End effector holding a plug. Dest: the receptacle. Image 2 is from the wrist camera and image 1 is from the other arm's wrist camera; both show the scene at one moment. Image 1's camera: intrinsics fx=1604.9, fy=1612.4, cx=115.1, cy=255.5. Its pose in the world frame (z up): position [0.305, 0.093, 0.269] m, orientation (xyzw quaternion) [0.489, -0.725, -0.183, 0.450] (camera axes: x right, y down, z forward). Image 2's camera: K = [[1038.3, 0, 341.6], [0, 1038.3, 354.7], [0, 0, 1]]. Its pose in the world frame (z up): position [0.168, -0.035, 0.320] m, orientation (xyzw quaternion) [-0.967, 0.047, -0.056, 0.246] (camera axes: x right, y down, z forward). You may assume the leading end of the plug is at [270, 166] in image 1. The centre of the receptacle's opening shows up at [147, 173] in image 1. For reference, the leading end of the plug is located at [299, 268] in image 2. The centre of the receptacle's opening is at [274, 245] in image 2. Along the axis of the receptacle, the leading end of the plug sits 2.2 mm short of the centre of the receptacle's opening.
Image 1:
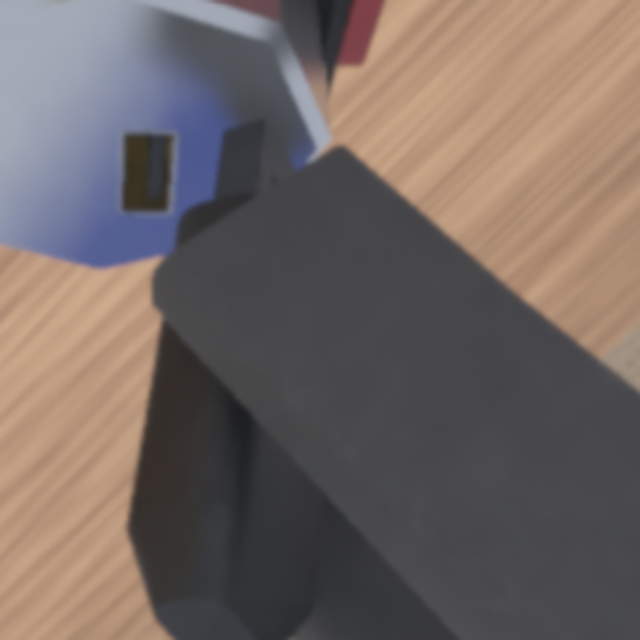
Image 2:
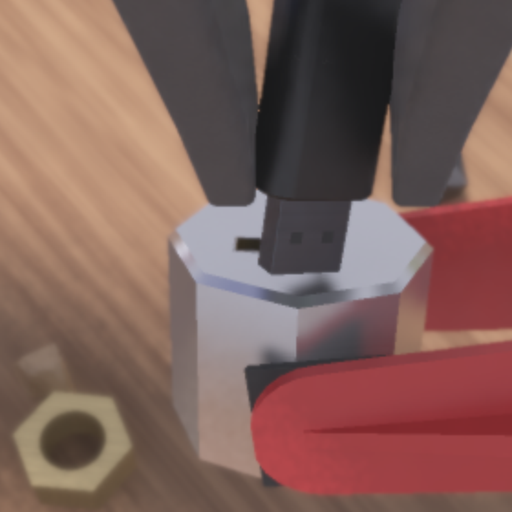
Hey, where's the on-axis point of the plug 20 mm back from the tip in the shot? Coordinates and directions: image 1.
[250, 330]
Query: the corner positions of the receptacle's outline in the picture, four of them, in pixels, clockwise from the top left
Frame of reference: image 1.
[123, 132], [174, 133], [169, 212], [121, 211]
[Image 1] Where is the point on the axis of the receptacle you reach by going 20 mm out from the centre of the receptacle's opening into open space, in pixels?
[148, 349]
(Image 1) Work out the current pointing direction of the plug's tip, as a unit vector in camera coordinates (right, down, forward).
[0.15, -0.74, 0.66]
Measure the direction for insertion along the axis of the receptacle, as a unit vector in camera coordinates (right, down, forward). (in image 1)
[0.01, -0.81, 0.58]
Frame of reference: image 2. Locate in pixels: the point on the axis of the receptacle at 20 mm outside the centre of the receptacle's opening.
[278, 125]
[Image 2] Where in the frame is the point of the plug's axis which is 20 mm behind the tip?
[319, 136]
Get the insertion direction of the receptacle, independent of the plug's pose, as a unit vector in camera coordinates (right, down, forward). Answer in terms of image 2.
[-0.06, 0.84, 0.54]
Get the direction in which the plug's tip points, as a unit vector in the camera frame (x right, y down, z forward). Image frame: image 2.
[-0.16, 0.90, 0.40]
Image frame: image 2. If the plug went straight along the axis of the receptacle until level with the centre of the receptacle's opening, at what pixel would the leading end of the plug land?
[298, 281]
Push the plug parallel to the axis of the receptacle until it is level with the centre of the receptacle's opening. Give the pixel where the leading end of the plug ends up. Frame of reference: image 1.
[269, 148]
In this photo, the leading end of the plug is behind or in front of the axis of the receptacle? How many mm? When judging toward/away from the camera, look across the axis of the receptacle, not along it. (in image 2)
12 mm in front
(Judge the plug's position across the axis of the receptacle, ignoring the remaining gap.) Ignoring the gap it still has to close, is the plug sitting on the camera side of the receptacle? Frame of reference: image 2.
Yes
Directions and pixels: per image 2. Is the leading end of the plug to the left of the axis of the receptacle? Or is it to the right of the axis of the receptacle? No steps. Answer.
Right
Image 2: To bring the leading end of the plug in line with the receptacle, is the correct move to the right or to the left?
Left
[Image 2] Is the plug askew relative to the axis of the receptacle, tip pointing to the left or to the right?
Left
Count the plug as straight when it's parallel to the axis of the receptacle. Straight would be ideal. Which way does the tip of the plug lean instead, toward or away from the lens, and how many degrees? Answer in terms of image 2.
Toward the lens, 8.3°
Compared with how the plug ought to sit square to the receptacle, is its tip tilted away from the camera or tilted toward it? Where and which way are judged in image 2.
Toward it
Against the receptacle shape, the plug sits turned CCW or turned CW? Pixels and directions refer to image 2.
CCW
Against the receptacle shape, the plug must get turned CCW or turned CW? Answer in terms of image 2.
CW
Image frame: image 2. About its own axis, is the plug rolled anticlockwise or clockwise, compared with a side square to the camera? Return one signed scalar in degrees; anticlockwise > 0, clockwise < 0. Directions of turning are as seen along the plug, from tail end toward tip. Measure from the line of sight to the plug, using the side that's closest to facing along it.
32.0
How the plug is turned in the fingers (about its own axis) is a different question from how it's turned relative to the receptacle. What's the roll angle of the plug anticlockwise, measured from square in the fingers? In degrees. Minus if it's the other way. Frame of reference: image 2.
30.3
